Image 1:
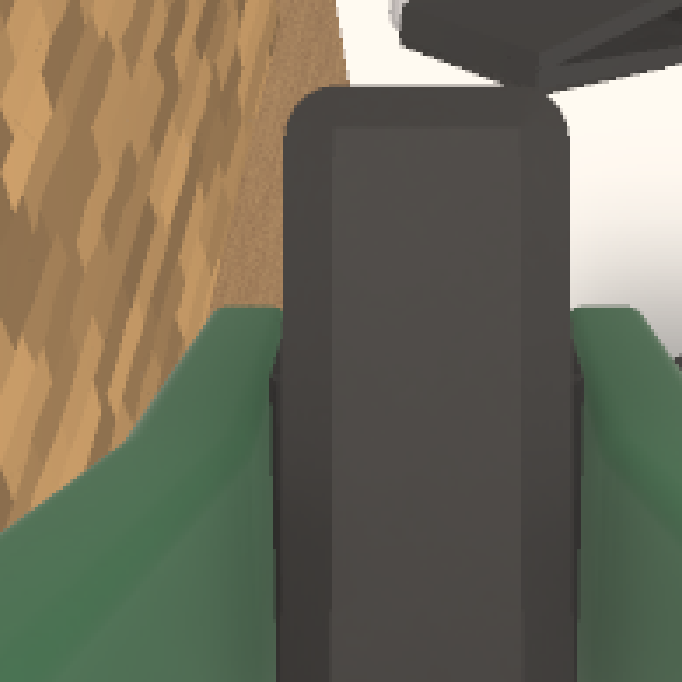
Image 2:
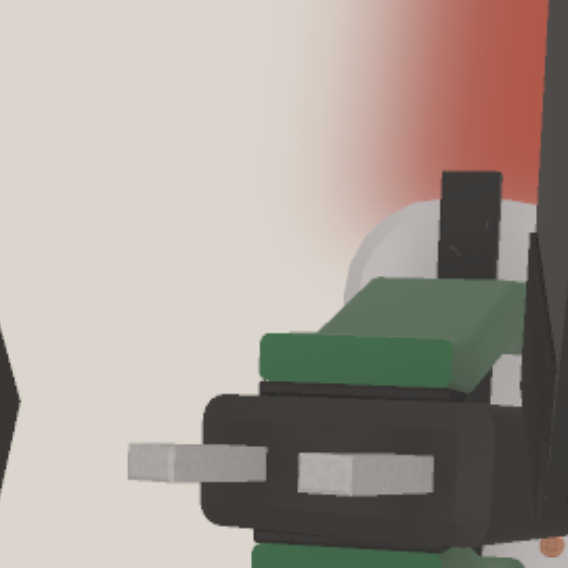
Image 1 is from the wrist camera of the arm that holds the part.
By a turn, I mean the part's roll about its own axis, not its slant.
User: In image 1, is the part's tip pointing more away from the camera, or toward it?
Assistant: away
